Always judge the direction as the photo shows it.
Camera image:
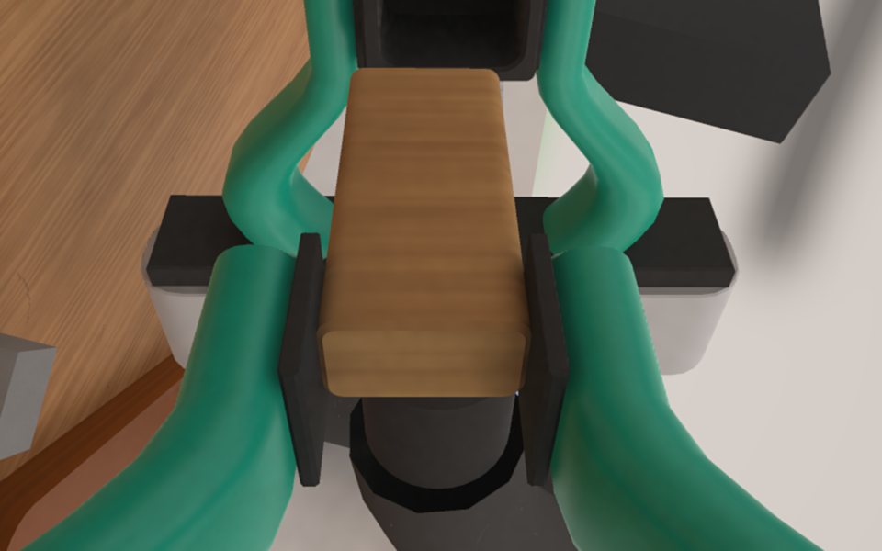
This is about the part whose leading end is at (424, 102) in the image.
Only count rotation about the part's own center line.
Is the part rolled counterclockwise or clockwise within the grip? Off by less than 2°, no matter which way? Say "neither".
neither
